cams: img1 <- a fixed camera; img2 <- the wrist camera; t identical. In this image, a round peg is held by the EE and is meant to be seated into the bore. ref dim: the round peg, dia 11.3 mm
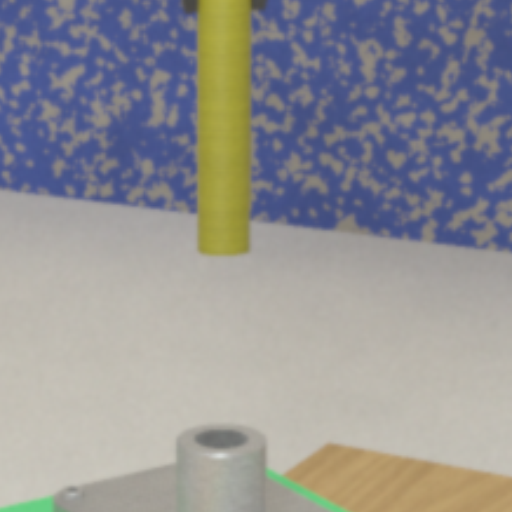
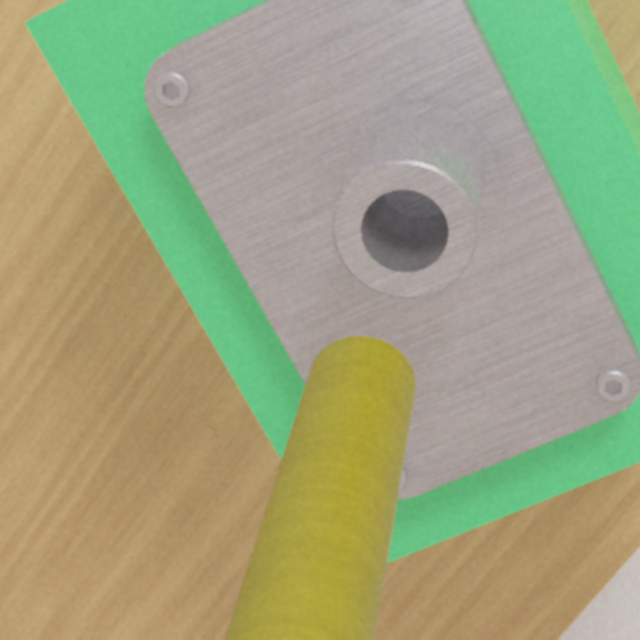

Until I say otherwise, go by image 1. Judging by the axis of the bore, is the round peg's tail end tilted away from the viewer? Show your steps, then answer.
If it were straight, the round peg would be seen about 73° from end-on
It's seen about 78° from end-on
Its tail end leans 78 - 73 = 5° away from the viewer, so its tip points toward the viewer
=> Yes

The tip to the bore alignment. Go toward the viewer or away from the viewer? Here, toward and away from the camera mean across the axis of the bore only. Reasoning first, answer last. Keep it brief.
Image 1: tip at (224, 250), bore at (221, 438)
Image 2: tip at (362, 382), bore at (404, 231)
Let g be the gap along the axis, d the offset away from image 1's camera, and s the offset to the right in image 1
s ≈ 0.1 mm
In image 1 it looks 40.4 mm out along the axis: 0.94 g + 0.35 d = 40.4
In image 2 it looks 16.5 mm out along the axis: 0.35 g + 0.92 d + 0.15 s = 16.5
Solving: g = 42.3 mm, d = 1.8 mm
=> Toward

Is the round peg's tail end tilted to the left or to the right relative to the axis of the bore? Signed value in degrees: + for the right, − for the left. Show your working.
Tip at (224, 250)
50 mm back along its center line: (224, 13)
If it were straight, that would be at (227, 17)
The difference has a component of 2.9 px to the left
At about 4.83 px/mm, that's 2.9 / 4.83 = 0.6 mm
Its tail end leans asin(0.6 / 50) = 1° that way, so its tip points to the right
=> -1
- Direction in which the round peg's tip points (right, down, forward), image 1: [0.04, 0.93, 0.36]
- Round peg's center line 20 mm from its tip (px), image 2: (334, 498)
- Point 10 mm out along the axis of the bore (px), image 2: (397, 257)
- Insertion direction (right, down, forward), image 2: [0.05, -0.29, 0.95]
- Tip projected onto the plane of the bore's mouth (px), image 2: (402, 241)
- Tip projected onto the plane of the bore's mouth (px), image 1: (221, 436)
